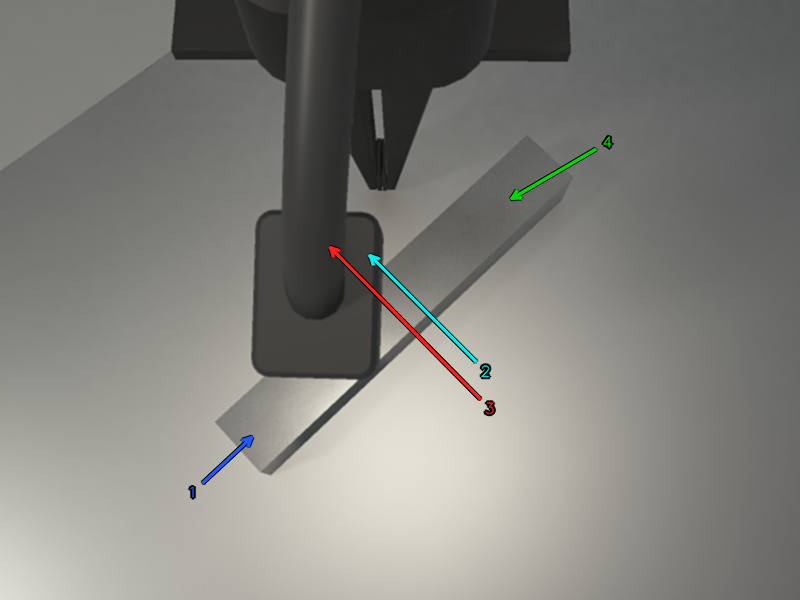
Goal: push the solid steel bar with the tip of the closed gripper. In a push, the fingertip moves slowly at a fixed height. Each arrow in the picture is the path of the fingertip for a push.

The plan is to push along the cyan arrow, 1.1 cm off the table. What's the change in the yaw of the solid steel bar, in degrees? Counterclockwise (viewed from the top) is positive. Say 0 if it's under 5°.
30

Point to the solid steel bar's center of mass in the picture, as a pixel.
(400, 303)
